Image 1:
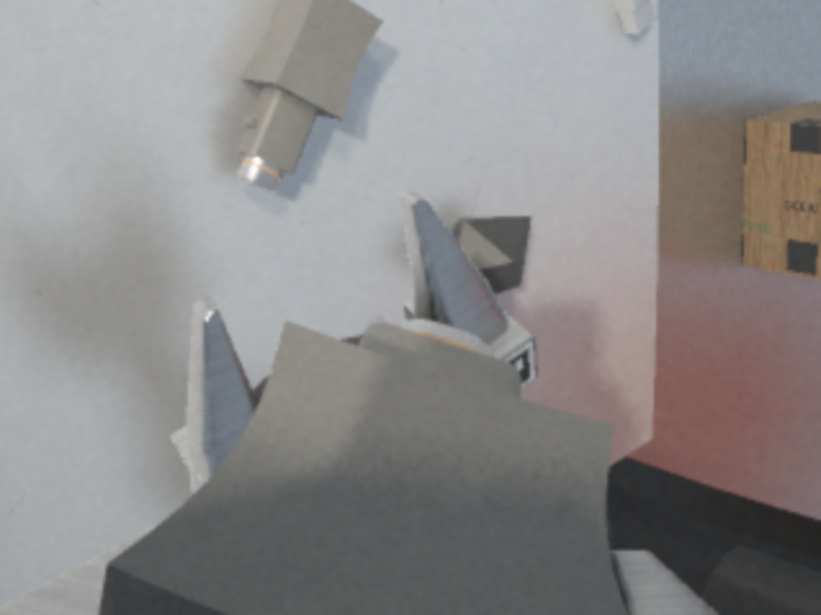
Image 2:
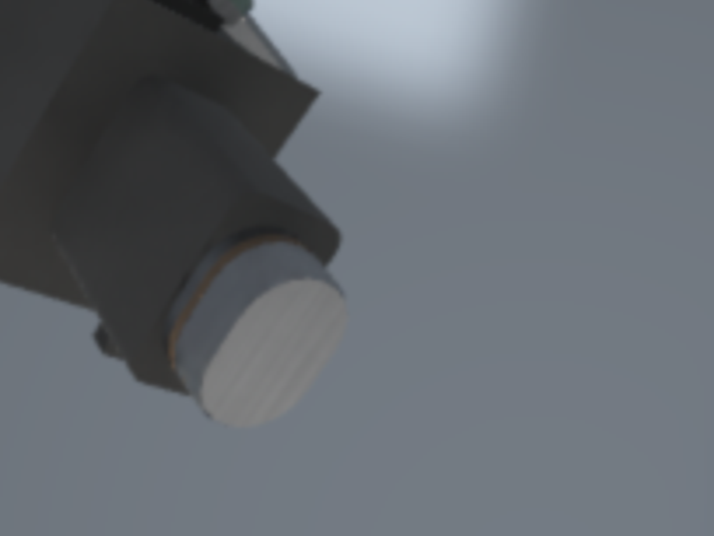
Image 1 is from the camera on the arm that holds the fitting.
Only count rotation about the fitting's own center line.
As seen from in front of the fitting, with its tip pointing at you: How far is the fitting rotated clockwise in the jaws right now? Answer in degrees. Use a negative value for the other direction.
-18.6
